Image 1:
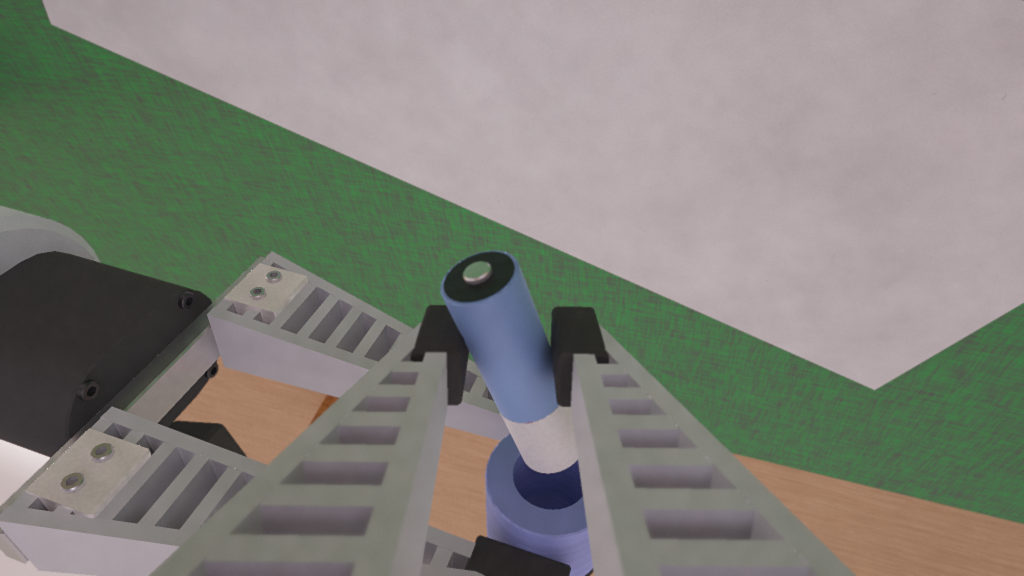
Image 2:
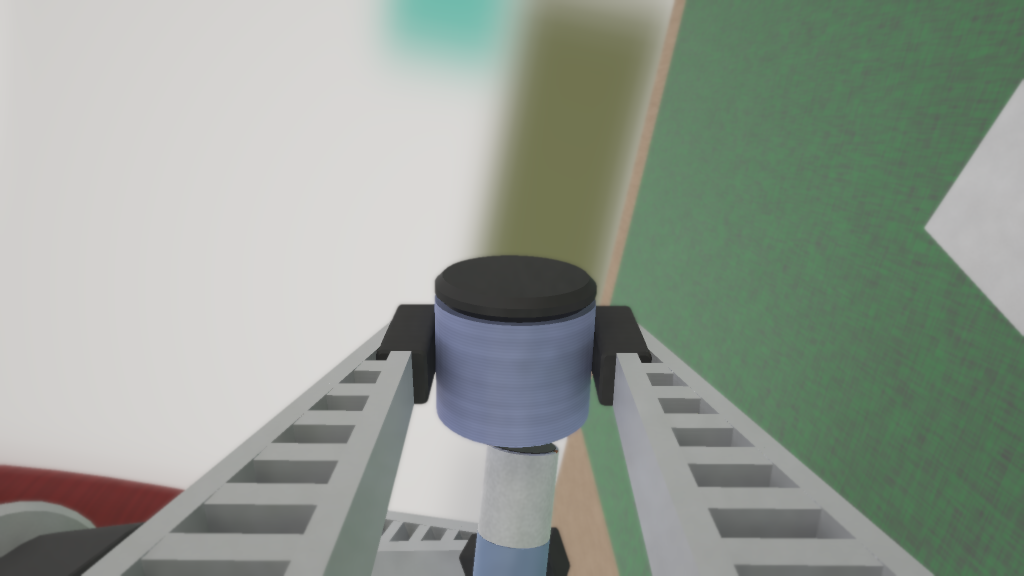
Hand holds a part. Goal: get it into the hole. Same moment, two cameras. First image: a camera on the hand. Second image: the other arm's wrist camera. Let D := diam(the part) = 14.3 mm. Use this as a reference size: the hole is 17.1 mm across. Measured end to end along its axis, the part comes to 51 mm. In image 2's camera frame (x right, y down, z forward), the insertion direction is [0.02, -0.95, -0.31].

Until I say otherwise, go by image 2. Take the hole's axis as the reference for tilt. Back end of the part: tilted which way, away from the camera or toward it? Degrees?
Toward the camera, 17°
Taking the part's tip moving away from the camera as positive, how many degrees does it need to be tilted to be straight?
-17°
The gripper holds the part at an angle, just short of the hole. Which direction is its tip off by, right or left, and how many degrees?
Right, 4 degrees
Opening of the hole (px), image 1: (550, 474)
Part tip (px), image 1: (553, 445)
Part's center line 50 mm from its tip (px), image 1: (478, 275)
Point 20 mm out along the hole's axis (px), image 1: (555, 418)
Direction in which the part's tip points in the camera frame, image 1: [0.29, 0.73, 0.61]
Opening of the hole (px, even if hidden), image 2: (512, 407)
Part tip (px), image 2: (523, 443)
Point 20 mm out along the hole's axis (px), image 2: (510, 495)
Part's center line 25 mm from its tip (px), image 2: (509, 569)
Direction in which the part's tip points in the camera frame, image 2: [0.11, -0.99, -0.01]
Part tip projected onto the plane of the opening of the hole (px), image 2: (524, 408)
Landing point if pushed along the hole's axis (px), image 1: (551, 465)
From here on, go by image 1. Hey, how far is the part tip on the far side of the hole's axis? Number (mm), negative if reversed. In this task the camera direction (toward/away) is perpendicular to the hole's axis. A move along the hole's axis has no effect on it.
2
